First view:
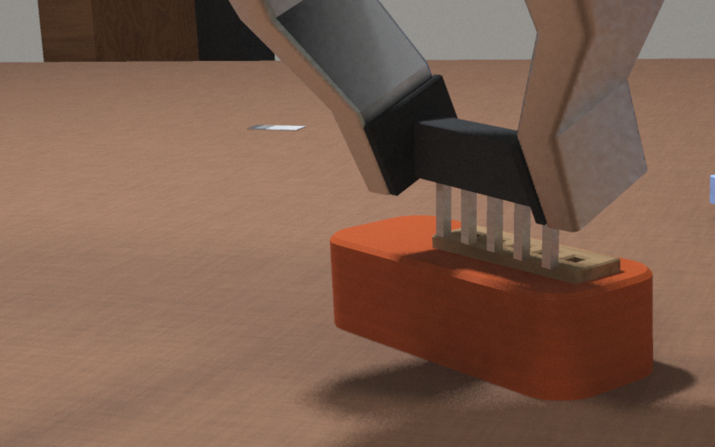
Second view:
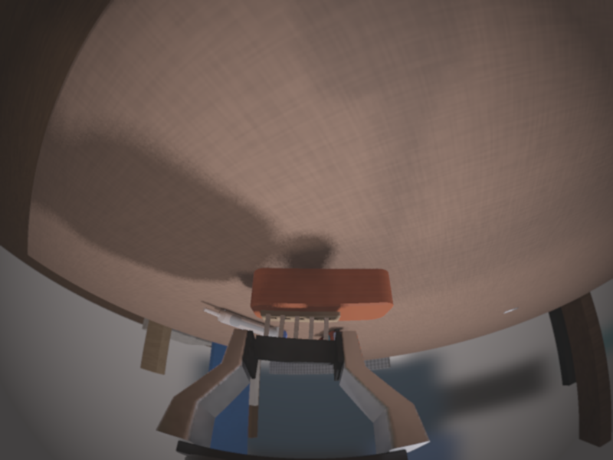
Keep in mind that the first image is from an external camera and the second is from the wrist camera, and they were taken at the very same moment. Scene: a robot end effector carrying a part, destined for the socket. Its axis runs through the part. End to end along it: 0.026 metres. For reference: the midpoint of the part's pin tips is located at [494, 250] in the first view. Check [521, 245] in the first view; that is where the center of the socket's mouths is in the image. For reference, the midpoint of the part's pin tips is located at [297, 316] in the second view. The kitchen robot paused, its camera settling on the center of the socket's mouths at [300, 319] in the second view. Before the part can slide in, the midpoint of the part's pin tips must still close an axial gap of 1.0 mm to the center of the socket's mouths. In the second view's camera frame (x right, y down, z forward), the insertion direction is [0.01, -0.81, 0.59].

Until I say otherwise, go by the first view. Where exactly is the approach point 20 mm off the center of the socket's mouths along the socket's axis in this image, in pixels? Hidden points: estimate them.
[519, 155]
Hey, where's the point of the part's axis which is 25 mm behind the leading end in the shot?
[495, 134]
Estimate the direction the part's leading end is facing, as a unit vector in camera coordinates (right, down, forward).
[0.02, 0.96, 0.27]
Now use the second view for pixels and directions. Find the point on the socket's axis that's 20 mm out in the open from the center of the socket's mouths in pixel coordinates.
[299, 352]
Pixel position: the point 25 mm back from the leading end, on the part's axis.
[293, 361]
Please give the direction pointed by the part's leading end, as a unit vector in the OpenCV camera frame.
[0.06, -0.81, 0.59]
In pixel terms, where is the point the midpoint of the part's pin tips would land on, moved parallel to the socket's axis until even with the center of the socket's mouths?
[297, 315]
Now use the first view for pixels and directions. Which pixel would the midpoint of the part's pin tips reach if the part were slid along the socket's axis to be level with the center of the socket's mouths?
[494, 255]
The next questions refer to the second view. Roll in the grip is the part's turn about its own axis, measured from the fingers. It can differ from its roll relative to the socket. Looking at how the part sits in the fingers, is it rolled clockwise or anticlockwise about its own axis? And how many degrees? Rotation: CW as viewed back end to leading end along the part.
0 degrees
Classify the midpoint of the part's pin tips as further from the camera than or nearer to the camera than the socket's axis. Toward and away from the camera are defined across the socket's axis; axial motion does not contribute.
nearer
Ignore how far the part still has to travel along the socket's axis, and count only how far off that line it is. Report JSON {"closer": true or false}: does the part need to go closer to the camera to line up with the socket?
{"closer": false}
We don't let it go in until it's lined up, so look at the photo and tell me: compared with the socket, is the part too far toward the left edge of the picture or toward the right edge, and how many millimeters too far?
Toward the left edge, 1.7 mm
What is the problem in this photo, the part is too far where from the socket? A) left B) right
A
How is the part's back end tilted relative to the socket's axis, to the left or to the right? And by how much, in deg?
left, 3 degrees
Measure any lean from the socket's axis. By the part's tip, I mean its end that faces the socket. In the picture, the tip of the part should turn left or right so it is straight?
left
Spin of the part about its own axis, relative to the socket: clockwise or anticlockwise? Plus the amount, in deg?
anticlockwise, 2 degrees
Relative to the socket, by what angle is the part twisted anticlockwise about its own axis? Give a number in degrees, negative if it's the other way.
2
